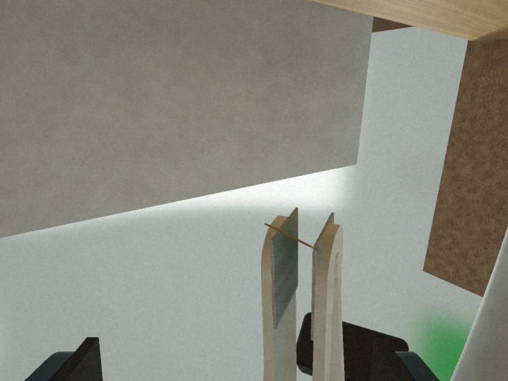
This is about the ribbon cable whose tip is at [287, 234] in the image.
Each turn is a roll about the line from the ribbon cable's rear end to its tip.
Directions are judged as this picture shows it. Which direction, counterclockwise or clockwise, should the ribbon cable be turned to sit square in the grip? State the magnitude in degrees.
counterclockwise, 16 deg
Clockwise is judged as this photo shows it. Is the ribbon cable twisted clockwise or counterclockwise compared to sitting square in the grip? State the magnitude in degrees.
clockwise, 16 deg
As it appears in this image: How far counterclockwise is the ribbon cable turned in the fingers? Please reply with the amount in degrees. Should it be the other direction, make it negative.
-16
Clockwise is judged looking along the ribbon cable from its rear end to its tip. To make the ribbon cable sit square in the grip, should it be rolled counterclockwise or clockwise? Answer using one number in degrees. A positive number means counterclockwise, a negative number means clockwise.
-16
